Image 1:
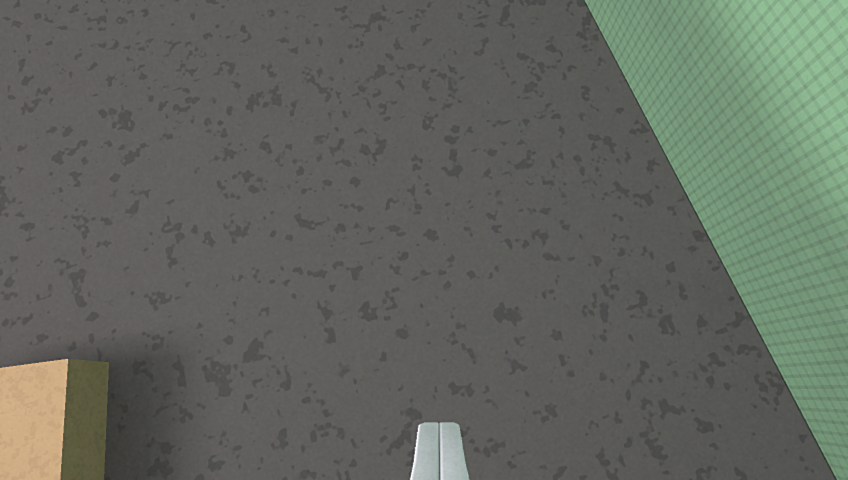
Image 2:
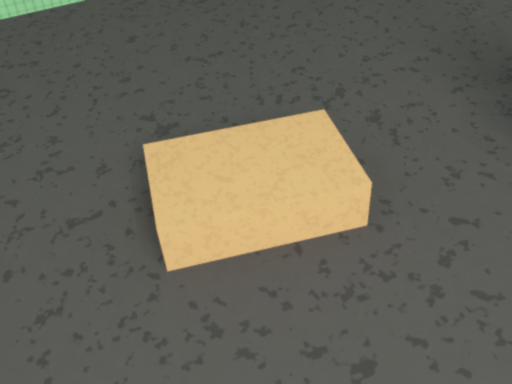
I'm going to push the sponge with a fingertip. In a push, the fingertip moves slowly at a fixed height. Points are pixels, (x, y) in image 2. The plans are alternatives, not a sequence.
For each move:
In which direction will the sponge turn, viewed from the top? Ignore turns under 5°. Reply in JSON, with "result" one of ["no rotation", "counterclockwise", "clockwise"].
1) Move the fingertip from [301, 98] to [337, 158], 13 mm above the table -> {"result": "clockwise"}
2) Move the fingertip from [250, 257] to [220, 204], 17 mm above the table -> {"result": "clockwise"}
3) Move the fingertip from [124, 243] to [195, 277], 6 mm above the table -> {"result": "counterclockwise"}
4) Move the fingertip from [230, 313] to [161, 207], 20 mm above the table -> {"result": "clockwise"}
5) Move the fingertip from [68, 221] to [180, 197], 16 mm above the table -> {"result": "no rotation"}
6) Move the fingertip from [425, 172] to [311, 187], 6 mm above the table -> {"result": "no rotation"}
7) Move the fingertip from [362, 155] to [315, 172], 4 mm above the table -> {"result": "no rotation"}
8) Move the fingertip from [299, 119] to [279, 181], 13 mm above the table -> {"result": "clockwise"}
